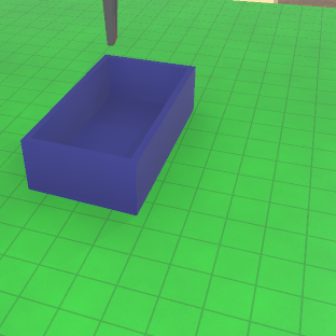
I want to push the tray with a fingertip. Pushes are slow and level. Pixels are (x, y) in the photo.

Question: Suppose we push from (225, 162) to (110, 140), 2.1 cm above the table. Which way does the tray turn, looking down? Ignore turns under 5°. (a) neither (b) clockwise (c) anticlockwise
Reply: b
